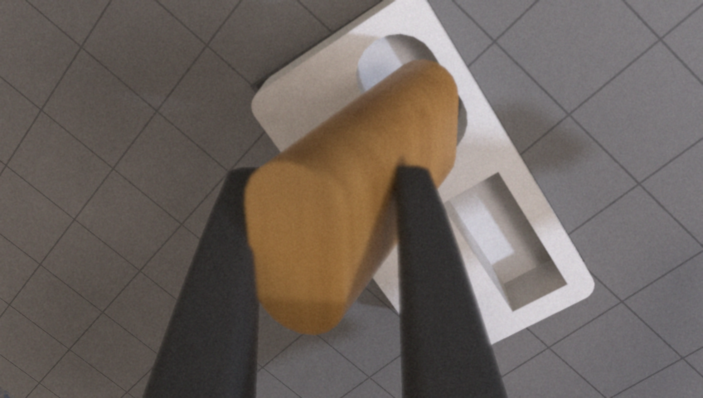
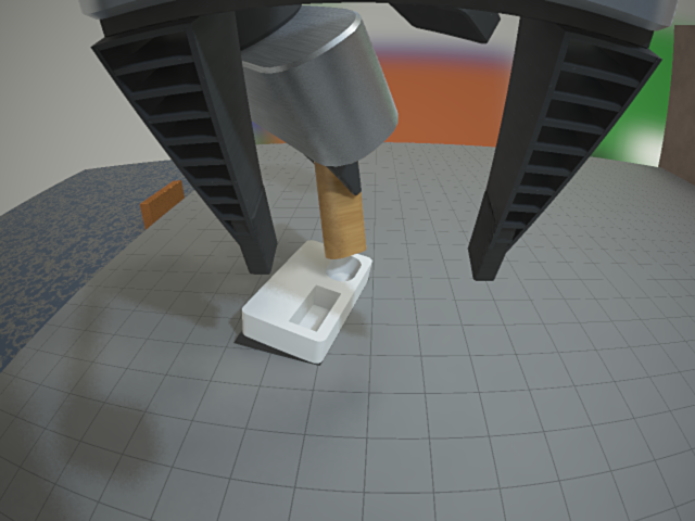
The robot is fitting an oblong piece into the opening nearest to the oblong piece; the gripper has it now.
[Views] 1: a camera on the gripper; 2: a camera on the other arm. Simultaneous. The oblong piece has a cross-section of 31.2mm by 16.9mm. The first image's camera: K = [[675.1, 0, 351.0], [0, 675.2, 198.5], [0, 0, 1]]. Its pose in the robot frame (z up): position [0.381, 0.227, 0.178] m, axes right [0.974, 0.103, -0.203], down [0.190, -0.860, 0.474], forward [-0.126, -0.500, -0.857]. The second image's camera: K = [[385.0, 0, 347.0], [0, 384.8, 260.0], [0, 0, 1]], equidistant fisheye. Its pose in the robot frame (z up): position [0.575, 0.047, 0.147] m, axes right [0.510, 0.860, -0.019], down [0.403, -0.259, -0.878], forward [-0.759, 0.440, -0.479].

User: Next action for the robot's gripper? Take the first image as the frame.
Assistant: Swing the oblong piece's back end 20 degrees right, pivoting on its leading end. Twist it 33 degrees counterclockwise, as seen from its back end. Move the oblong piece 2 mm left and 3 mm closer to the camera. Then guide it straight in.
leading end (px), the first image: (423, 123)
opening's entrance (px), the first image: (412, 99)
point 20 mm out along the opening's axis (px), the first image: (414, 121)
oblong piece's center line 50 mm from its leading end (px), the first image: (337, 209)
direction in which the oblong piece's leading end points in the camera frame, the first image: [0.39, -0.40, 0.83]
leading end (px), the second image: (346, 252)
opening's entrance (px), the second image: (343, 267)
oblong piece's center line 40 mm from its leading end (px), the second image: (340, 194)
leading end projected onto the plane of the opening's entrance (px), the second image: (343, 269)
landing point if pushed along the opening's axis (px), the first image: (420, 107)

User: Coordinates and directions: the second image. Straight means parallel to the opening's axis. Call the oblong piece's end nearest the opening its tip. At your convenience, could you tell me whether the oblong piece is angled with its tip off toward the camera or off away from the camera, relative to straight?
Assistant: Toward

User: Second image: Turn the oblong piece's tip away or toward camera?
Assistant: away
